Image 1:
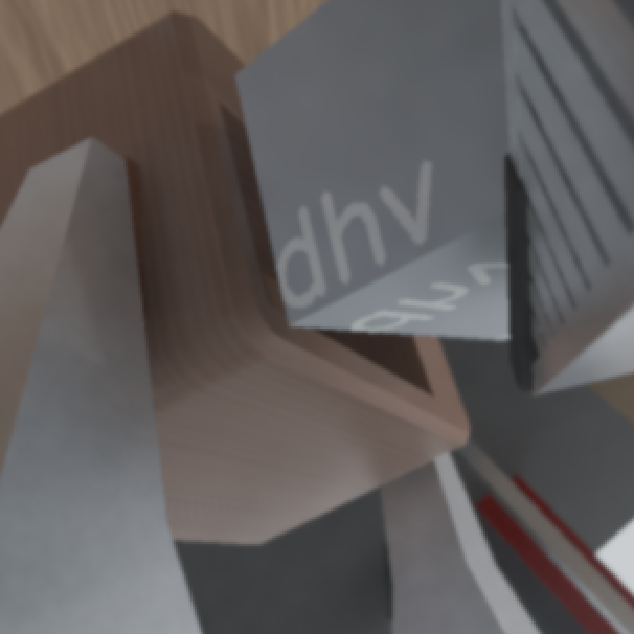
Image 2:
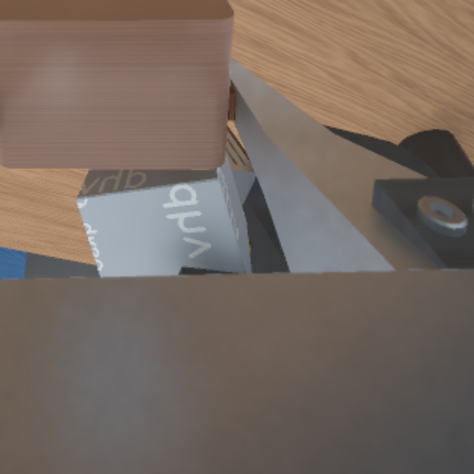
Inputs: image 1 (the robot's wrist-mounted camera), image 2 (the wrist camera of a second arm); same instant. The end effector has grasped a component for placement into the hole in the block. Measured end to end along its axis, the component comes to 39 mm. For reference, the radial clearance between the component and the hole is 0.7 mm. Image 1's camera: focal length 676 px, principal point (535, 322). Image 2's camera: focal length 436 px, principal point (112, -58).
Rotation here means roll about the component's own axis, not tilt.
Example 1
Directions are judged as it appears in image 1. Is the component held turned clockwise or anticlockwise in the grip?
anticlockwise
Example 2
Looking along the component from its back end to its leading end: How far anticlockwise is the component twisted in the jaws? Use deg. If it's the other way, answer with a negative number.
21.6
